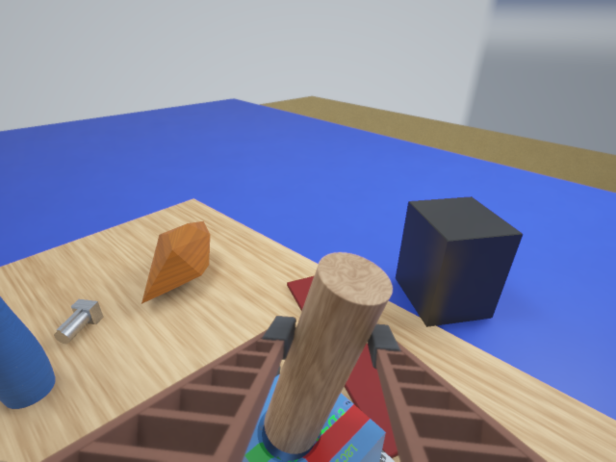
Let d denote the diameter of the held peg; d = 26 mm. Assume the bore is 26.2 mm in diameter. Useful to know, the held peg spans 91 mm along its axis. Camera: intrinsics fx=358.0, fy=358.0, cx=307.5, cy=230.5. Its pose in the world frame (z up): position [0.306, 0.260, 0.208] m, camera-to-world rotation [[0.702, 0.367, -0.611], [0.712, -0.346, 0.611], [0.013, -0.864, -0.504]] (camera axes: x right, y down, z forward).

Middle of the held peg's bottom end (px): (291, 424)
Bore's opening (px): (289, 429)
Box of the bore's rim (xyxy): [261, 404, 317, 458]
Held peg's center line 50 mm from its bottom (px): (321, 355)
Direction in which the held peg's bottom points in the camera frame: [-0.25, 0.82, 0.52]
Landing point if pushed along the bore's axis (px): (291, 429)
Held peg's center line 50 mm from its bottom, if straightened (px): (290, 349)
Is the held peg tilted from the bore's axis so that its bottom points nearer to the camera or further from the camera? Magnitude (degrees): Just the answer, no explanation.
Further, 3°
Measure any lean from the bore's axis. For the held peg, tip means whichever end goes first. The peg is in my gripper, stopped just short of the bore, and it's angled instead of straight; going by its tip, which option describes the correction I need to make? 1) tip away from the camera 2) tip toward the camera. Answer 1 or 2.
2
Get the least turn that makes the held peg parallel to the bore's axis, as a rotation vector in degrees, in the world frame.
[9, -11, 0]
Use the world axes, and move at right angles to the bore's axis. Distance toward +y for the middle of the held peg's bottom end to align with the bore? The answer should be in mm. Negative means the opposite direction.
-0.7
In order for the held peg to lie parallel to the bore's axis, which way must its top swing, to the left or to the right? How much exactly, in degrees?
Left, 14°
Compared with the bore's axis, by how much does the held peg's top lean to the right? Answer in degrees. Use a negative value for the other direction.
+14
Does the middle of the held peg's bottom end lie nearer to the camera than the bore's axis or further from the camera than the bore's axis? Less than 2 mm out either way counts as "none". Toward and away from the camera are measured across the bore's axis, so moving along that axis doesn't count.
none
